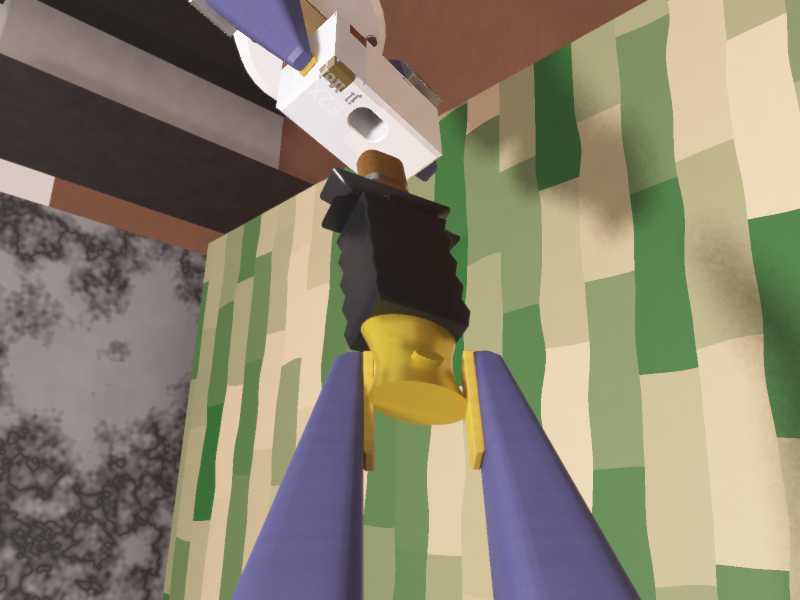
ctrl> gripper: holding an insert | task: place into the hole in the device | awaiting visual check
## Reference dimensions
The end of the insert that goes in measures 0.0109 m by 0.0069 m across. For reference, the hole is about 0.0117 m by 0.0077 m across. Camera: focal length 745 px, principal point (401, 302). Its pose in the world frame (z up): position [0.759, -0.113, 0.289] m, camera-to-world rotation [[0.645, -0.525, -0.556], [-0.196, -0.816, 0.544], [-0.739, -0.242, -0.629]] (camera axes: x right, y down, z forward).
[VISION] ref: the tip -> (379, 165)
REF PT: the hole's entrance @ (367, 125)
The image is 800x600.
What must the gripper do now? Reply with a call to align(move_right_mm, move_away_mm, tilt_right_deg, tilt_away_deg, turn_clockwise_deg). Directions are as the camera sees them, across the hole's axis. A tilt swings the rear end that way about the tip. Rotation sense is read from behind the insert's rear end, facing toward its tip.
align(-3.0, 16.3, -5, 6, 21)

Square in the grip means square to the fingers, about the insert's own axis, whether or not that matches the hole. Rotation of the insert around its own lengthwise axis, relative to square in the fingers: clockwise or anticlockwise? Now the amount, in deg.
25.2° clockwise

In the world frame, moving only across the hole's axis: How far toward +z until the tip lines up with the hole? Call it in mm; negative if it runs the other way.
-7.8

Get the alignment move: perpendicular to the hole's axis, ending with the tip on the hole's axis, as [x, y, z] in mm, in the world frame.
[-14.6, -1.7, -7.8]

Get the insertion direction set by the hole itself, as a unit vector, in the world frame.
[0.00, 0.98, -0.22]

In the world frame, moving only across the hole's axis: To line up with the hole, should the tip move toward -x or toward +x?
-x

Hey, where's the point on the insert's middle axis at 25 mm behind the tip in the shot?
(391, 230)

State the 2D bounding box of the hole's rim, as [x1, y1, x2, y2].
[348, 108, 387, 141]

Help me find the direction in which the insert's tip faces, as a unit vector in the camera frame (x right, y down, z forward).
[-0.11, -0.67, 0.73]

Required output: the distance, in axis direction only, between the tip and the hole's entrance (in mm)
39.3

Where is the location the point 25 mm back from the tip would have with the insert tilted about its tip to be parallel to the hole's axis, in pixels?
(381, 240)

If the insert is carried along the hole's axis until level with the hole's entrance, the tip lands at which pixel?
(378, 72)

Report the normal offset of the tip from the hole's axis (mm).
16.6
